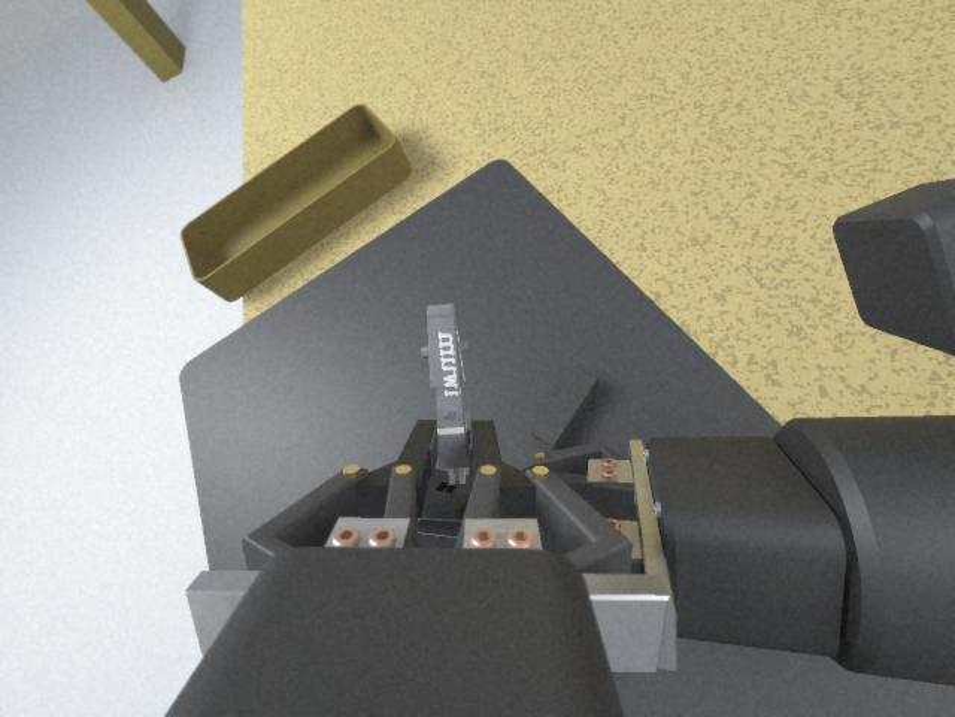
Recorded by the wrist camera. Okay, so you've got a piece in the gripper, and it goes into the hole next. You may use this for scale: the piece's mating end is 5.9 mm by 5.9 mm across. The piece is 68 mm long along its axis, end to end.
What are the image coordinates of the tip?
(458, 480)
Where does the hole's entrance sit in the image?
(446, 486)
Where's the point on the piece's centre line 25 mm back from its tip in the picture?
(451, 421)
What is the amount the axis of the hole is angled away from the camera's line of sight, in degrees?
56
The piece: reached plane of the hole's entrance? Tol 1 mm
No
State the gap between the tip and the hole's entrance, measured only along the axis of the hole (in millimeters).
4
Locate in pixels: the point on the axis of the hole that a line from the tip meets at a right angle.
(446, 477)
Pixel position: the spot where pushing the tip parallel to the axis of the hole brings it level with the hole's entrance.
(458, 489)
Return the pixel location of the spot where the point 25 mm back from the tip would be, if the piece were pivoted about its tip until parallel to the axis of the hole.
(456, 421)
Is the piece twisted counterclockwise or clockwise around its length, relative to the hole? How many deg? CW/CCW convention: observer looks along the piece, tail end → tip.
Hard to tell from this view: somewhere between 3° counterclockwise and 43° counterclockwise. A closer look or another angle would help.
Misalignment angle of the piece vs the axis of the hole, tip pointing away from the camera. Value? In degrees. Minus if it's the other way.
-2
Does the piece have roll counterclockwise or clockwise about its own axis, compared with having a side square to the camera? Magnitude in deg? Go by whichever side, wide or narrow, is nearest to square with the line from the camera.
Can't tell exactly from this view: probably between 40° clockwise and 0°. I'd look again from closer, or from another side.
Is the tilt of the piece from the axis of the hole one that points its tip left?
No
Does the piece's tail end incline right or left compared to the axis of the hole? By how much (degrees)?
4° left
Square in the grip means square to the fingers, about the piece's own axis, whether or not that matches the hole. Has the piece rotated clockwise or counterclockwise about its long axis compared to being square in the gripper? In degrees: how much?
Can't tell exactly from this view: probably between 34° clockwise and 6° counterclockwise. A closer look or another angle would help.
